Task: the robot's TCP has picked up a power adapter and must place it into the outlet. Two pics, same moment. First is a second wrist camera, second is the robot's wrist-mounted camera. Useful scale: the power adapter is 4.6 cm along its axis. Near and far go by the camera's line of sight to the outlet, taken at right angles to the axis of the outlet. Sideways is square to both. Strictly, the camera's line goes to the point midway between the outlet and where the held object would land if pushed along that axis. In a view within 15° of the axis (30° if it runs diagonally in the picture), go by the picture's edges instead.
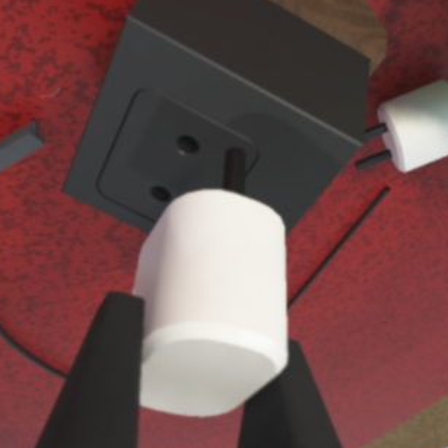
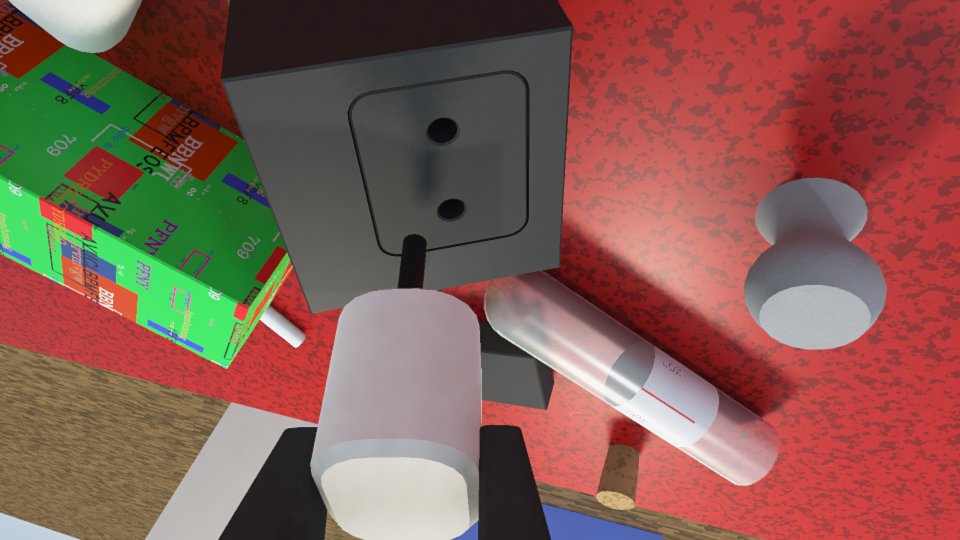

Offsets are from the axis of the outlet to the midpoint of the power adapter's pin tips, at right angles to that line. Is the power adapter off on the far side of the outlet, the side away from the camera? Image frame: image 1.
No
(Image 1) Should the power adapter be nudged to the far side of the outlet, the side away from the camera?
Yes
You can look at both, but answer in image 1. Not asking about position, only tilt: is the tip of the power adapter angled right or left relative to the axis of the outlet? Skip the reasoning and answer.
Left
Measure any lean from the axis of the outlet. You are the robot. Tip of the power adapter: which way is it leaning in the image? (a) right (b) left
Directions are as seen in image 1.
b
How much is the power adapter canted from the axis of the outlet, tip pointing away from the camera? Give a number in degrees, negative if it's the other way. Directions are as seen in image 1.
-2.5
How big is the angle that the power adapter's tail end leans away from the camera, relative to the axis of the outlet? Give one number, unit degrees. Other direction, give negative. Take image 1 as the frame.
+2.5
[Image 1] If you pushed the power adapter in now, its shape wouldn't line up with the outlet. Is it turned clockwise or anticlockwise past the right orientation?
It's turned clockwise past it.
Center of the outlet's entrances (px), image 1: (172, 171)
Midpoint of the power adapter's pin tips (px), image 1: (216, 180)
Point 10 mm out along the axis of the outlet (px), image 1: (160, 197)
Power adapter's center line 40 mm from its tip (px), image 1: (201, 349)
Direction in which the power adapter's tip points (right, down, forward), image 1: [0.00, -0.72, 0.69]
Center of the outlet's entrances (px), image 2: (447, 173)
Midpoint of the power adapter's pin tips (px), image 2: (419, 276)
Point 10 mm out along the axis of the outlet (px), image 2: (457, 207)
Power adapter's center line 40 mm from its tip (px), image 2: (402, 469)
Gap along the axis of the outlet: 11.6 mm
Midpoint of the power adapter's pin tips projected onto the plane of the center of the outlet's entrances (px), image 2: (411, 235)
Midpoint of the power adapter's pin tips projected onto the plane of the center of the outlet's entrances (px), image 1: (228, 149)
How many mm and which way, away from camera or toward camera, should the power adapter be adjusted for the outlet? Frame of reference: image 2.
13.9 mm toward the camera.
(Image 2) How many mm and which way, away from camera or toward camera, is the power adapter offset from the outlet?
13.9 mm away from the camera.
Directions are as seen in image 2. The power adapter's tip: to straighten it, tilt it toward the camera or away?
Toward, by 2.1°.
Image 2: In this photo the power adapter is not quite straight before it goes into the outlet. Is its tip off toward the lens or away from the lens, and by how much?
Away from the lens, 2.1°
